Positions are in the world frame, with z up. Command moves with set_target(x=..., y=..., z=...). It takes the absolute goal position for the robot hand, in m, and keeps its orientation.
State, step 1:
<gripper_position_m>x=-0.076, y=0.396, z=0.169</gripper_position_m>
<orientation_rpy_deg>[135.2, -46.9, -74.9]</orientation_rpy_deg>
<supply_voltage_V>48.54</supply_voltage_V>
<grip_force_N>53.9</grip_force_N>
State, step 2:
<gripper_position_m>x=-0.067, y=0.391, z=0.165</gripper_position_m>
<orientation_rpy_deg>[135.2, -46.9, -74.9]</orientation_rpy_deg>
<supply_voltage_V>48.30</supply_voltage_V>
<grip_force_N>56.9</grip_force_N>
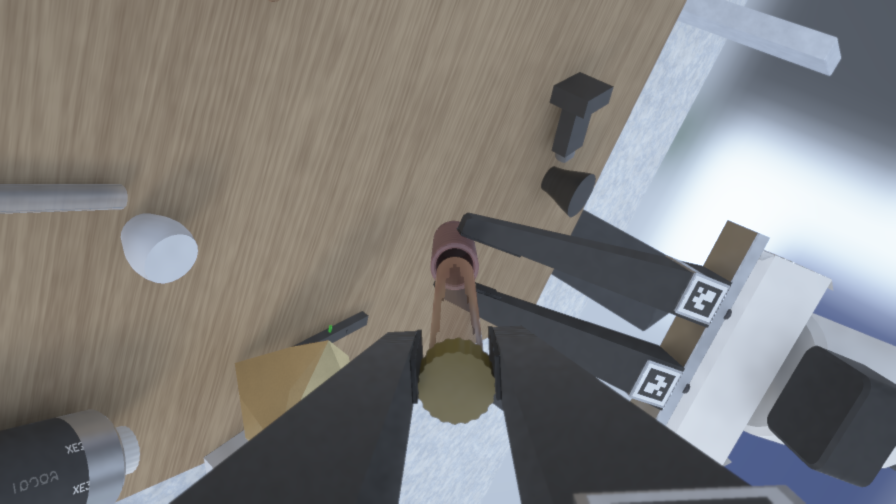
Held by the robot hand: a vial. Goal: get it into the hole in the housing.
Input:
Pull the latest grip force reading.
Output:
56.9 N
